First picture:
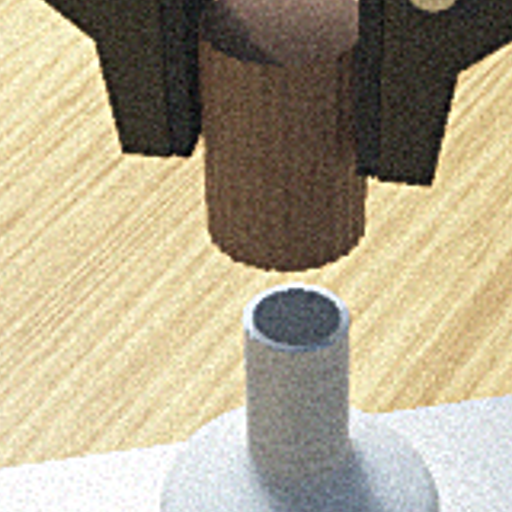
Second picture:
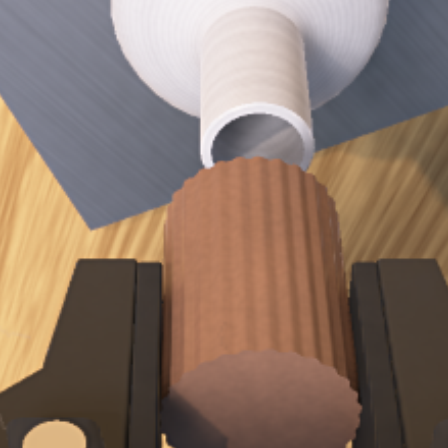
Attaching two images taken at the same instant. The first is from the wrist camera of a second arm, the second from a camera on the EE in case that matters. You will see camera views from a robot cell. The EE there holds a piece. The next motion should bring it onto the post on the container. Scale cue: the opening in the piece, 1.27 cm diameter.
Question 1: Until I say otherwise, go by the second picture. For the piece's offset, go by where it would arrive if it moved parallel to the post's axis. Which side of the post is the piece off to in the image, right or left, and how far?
Left, 1.0 mm
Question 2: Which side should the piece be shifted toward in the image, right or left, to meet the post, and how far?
Right, 1.0 mm
